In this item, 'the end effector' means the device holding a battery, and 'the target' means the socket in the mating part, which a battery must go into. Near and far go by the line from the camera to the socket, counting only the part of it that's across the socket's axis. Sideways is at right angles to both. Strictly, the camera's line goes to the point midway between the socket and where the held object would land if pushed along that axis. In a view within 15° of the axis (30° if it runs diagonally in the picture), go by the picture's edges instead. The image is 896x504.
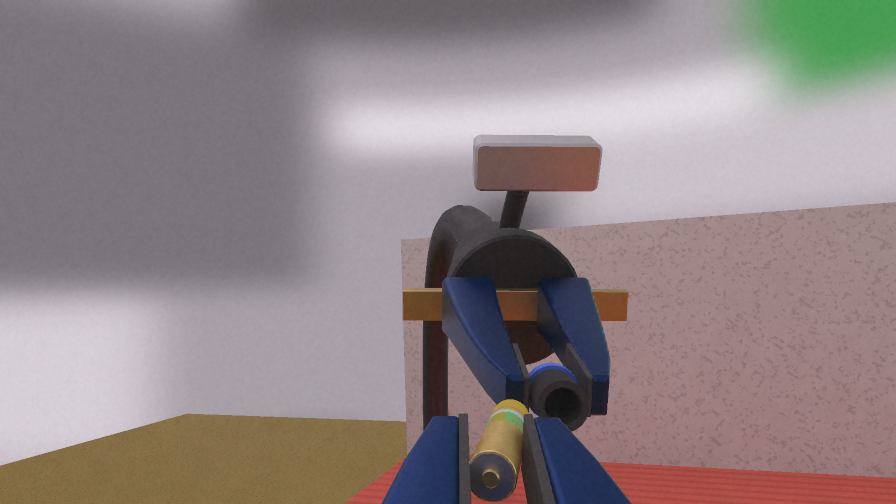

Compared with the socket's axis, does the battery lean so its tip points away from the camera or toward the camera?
away

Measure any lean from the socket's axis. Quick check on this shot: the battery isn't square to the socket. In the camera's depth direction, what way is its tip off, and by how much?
Away from the camera, 6°

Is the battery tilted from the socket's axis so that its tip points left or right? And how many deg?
right, 9°

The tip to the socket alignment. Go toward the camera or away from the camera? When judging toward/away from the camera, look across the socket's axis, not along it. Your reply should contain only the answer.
away

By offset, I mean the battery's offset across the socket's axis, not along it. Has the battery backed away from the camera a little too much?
No

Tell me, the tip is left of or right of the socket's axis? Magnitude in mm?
left, 15.6 mm

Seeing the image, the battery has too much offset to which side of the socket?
The left

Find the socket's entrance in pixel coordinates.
[563, 406]

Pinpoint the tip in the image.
[511, 417]

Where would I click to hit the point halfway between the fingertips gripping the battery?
[494, 441]

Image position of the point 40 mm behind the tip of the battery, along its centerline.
[493, 469]

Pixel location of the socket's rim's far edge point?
[572, 422]

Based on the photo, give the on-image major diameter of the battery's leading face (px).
37 px

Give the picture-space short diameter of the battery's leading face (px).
34 px

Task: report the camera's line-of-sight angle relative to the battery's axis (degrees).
16°

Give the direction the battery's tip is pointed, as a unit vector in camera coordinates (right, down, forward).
[0.21, 0.03, 0.98]

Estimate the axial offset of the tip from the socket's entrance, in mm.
29.7 mm

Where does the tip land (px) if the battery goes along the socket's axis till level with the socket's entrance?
[501, 392]
